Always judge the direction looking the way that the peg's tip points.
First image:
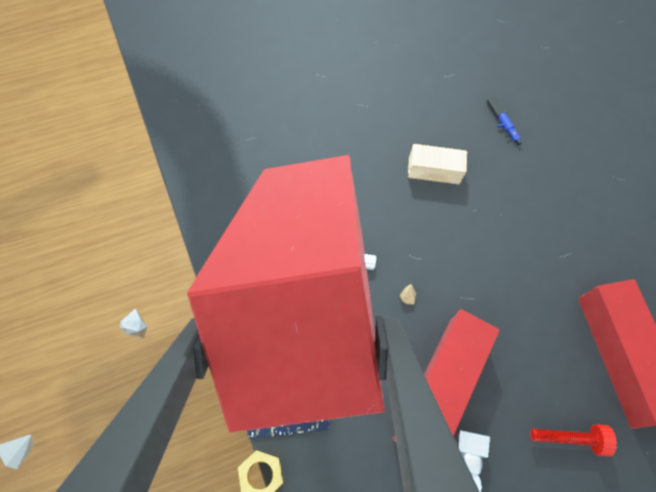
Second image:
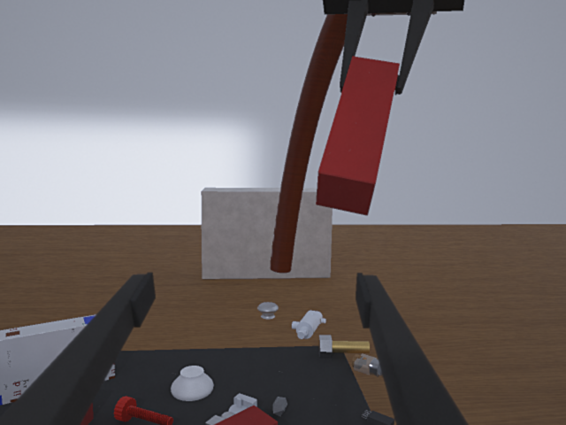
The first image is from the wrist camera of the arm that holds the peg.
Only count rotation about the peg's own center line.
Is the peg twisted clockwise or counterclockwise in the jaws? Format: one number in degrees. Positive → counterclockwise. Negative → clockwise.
10
